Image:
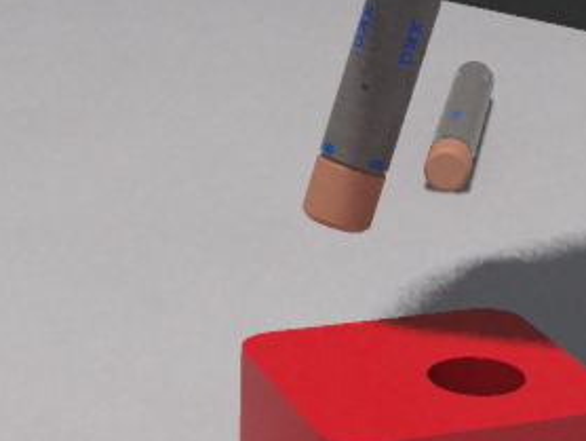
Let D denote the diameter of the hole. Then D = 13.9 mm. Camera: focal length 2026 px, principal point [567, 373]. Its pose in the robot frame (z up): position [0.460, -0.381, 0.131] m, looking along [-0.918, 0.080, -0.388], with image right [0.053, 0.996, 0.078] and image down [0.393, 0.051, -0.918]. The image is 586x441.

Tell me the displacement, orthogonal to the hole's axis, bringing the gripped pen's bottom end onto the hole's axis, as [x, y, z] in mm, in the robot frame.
[33.0, 21.9, 0.0]
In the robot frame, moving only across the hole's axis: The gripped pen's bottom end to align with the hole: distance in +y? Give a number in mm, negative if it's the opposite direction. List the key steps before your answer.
Move right ≈ 21.8 mm, along [0.00, 1.00, 0.00]
Move away from the camera ≈ -33.1 mm, along [-1.00, 0.00, 0.00]
y: 21.8 × 1.0 + -33.1 × 0.0 = 21.8 mm
Answer: 21.8
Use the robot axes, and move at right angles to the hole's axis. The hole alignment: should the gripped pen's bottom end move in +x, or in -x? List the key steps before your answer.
Move right ≈ 21.8 mm, along [0.00, 1.00, 0.00]
Move away from the camera ≈ -33.1 mm, along [-1.00, 0.00, 0.00]
x: 21.8 × 0.0 + -33.1 × -1.0 = 33.1 mm
Answer: +x
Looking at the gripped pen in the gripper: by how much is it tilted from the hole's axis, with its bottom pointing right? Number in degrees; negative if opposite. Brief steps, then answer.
Bottom at [334, 222]
30 mm back along its center line: [393, 33]
If it were straight, that would be at [341, 28]
The difference has a component of 51.8 px right
At about 6.82 px/mm, that's 51.8 / 6.82 = 7.6 mm
Its upper end leans asin(7.6 / 30) = 15° that way, so its bottom points left
Answer: -15
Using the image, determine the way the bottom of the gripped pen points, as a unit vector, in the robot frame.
[0.13, -0.25, -0.96]
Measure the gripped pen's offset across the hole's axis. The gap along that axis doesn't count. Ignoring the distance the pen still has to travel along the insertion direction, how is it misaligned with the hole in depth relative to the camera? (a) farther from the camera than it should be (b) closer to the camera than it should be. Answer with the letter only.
a
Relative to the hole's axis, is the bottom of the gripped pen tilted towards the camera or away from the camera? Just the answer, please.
Towards
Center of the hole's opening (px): [476, 376]
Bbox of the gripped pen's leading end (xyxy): [306, 212, 362, 233]
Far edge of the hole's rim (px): [475, 357]
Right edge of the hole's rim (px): [526, 378]
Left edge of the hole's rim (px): [427, 373]
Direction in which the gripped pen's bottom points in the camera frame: [-0.32, 0.92, 0.23]
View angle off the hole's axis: 67 degrees
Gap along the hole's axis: 10.0 mm
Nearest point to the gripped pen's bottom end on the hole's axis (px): [481, 309]
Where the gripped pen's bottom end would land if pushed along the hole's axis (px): [332, 284]
